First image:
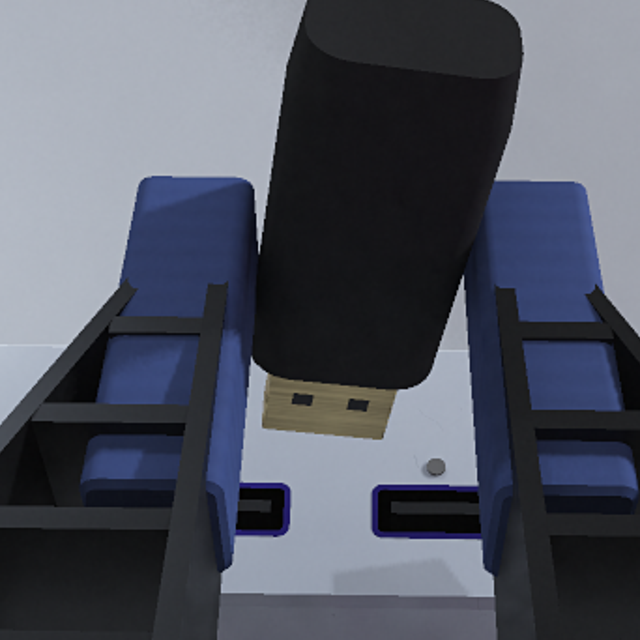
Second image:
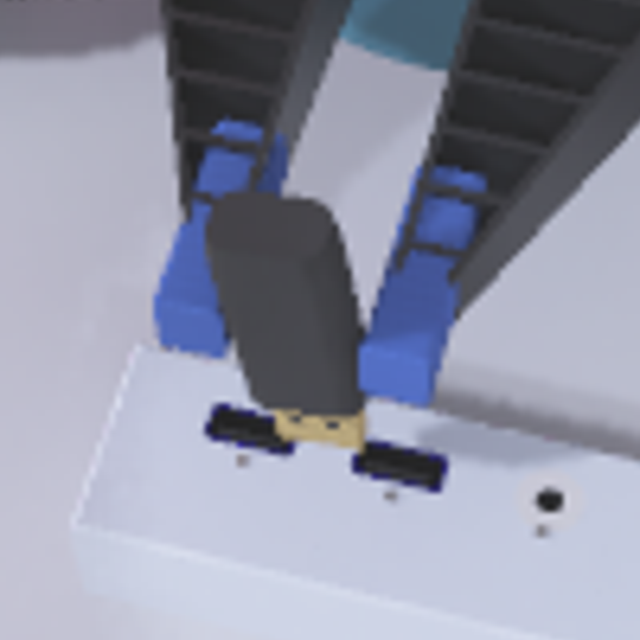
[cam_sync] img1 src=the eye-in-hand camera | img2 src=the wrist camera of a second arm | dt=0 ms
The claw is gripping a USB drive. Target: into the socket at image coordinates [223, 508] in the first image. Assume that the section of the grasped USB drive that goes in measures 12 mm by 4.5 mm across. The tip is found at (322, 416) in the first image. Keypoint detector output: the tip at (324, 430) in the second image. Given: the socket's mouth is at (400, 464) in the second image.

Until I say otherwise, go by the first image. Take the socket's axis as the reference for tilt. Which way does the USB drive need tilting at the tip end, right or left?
Right
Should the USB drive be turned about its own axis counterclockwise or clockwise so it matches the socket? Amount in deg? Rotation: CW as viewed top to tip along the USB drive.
0 deg
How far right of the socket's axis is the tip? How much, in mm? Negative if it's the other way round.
11
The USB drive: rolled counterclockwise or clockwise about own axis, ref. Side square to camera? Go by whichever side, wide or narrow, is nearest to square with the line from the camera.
Counterclockwise
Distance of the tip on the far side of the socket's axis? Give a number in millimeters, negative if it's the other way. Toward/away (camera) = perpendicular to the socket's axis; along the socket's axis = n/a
2
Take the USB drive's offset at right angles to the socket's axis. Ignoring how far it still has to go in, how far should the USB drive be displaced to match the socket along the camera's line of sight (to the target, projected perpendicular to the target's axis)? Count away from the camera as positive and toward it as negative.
-2 mm
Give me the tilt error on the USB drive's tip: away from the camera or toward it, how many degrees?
Away from the camera, 2°
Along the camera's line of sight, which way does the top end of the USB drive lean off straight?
Toward the camera
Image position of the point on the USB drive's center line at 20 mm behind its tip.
(353, 286)
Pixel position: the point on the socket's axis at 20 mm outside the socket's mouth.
(208, 393)
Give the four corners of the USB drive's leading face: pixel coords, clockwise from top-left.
(263, 392), (382, 404), (382, 441), (261, 429)
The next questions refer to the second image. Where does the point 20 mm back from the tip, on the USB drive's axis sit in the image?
(303, 352)
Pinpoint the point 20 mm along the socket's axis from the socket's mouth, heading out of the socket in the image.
(404, 396)
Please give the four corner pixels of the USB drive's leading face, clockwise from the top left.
(288, 410), (369, 424), (361, 451), (279, 437)
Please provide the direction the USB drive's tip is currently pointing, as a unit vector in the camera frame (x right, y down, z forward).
[0.12, 0.46, 0.88]
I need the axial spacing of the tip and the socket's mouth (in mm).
12
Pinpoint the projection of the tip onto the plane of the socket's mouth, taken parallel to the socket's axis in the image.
(324, 469)
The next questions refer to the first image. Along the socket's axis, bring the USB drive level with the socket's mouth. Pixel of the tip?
(324, 480)
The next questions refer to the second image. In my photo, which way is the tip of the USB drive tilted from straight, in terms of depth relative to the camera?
Toward the camera
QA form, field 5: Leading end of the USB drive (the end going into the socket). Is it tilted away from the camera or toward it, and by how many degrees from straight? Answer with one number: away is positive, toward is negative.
-3°
